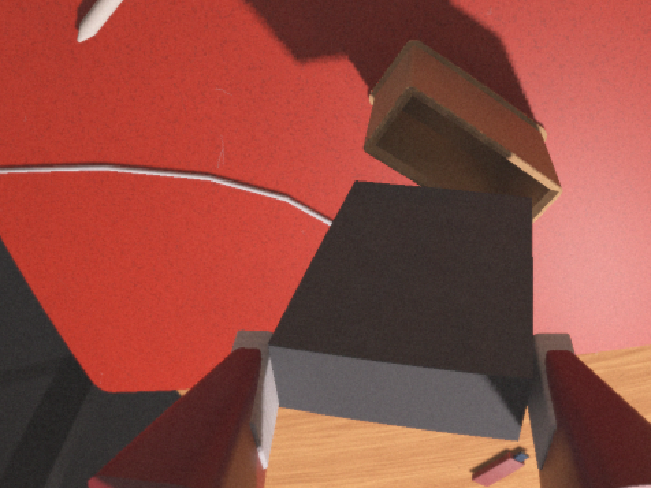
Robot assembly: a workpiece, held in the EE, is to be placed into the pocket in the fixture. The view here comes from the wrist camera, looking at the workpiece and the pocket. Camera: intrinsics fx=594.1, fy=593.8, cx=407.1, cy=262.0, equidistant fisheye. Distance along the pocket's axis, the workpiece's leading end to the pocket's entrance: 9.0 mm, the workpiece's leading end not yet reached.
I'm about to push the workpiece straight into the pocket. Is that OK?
Not yet. Swing the workpiece's tail end 7.4° to the right and 3.6° away from the viewer, pivoting on its leading end. Roll it 33.8° clockwise, as seen from its tail end. Move the workpiece 8.9 mm to the right and 11.4 mm toward the viewer. Then push it straight in.

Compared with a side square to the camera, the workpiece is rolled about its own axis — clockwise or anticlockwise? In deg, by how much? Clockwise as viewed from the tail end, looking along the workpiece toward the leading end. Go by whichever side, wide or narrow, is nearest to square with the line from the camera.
Anticlockwise, 9.3°
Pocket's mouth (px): (465, 170)
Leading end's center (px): (441, 216)
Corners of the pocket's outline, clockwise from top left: (412, 97), (551, 192), (511, 234), (374, 147)
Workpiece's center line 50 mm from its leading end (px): (417, 312)
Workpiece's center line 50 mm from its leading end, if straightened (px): (443, 322)
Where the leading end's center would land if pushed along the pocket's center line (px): (440, 201)
